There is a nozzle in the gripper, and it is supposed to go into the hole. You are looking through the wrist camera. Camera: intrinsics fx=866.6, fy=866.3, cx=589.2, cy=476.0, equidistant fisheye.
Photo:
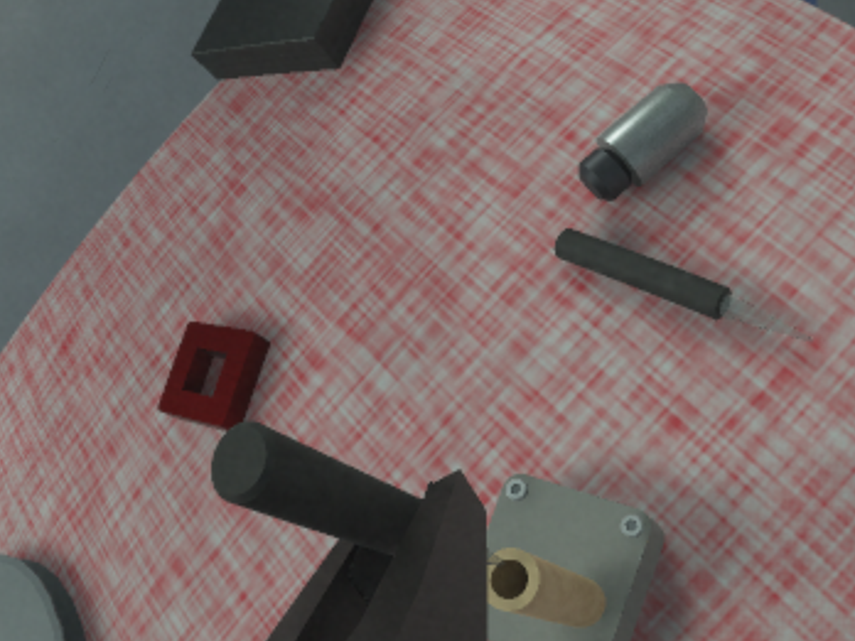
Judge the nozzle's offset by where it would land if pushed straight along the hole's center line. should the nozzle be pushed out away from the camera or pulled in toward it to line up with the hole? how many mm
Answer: pulled in toward the camera, 3 mm

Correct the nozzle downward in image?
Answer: Yes

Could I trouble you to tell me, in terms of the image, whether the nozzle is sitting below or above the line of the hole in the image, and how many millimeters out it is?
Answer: Above, 3 mm

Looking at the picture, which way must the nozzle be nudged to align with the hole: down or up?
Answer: Down
